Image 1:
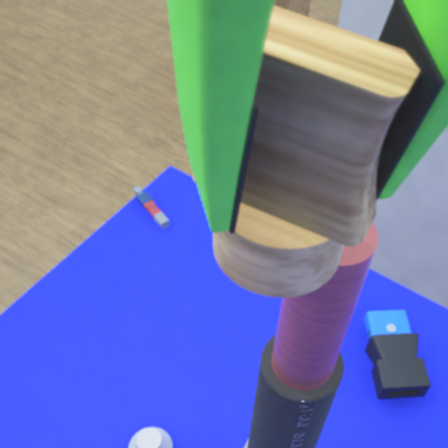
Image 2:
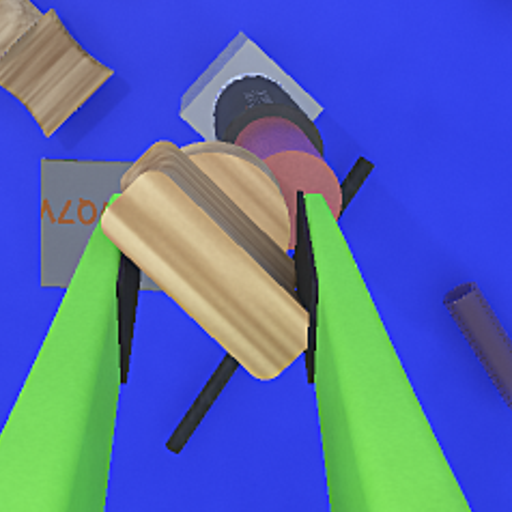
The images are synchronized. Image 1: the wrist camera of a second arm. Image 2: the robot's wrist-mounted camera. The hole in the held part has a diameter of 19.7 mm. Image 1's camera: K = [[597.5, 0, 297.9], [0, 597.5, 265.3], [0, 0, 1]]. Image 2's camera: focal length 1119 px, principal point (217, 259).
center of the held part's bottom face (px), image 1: (277, 245)
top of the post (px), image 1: (336, 232)
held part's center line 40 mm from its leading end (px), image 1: (298, 84)
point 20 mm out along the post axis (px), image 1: (354, 165)
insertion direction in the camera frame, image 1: [-0.12, 0.62, 0.78]
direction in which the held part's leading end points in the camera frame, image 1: [-0.11, 0.61, 0.78]
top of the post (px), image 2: (291, 200)
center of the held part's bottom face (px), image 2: (212, 213)
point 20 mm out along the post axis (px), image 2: (301, 222)
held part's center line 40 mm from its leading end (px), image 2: (210, 264)
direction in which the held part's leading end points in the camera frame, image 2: [0.00, -0.23, 0.97]
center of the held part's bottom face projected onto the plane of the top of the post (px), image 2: (212, 211)
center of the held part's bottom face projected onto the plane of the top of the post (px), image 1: (276, 252)
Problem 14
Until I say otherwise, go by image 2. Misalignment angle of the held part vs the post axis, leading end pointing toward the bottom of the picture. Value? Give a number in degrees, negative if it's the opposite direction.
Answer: 0
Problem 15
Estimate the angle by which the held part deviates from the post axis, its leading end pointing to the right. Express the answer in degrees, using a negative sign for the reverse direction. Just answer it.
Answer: 1
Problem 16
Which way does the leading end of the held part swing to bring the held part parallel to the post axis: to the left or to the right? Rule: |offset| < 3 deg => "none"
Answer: none
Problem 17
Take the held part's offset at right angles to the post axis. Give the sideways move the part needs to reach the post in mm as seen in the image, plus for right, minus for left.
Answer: +14.9 mm
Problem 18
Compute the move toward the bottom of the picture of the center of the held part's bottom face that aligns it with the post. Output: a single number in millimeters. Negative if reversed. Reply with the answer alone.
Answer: -1.9
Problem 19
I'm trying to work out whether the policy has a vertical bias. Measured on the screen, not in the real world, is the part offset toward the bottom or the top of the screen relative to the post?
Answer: Bottom
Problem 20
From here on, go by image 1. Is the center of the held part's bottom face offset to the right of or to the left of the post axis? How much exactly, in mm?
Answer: left, 11.9 mm
